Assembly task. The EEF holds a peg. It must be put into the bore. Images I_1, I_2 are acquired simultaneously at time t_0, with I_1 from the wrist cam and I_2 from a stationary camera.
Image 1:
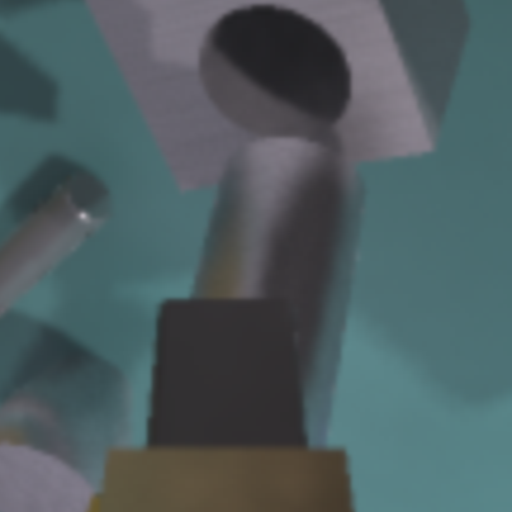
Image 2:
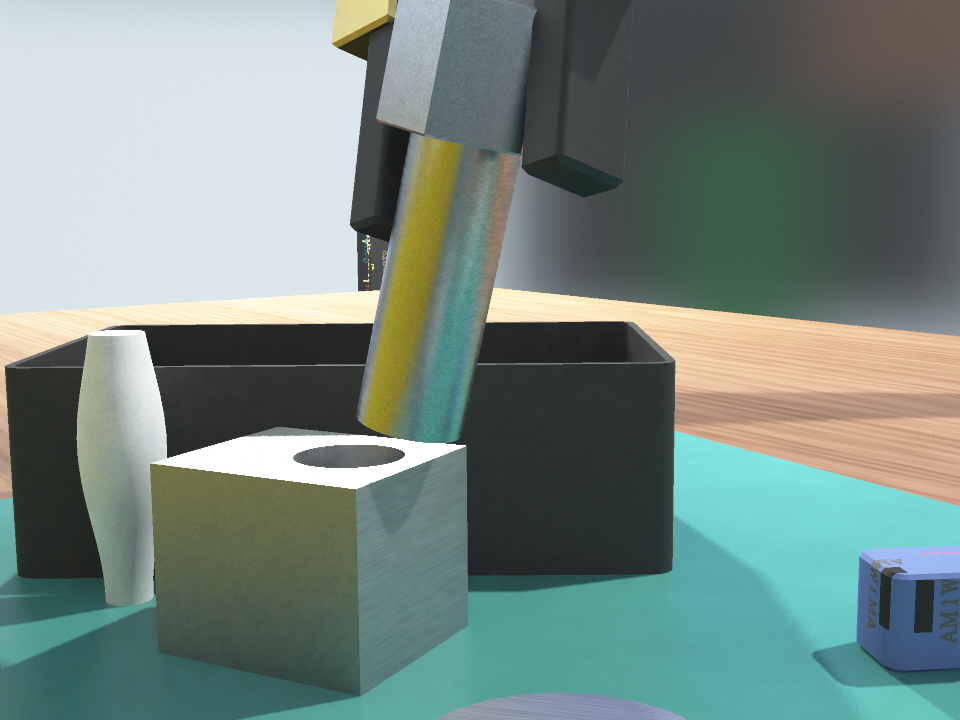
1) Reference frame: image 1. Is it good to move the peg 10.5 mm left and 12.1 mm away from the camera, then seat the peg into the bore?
No. That move goes the wrong way. Swing the peg's tail end 10° left and 9° towards the camera, pivoting on its leading end. Move the peg 10.5 mm left and 12.1 mm towards the camera. Then guide it straight in.
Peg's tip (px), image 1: (293, 187)
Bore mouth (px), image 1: (273, 75)
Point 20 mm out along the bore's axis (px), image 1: (236, 145)
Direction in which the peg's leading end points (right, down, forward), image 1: [0.19, -0.83, 0.52]
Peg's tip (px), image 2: (409, 424)
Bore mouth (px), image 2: (349, 455)
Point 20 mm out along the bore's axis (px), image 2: (347, 367)
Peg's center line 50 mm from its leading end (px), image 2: (455, 197)
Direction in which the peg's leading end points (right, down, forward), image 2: [-0.20, 0.95, 0.23]
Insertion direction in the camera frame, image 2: [0.01, 0.99, 0.14]
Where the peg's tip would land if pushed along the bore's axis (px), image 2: (409, 462)
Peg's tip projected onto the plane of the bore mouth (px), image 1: (306, 157)
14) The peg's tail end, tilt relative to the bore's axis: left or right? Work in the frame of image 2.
Right
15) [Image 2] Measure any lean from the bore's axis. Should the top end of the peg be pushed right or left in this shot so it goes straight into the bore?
Left.
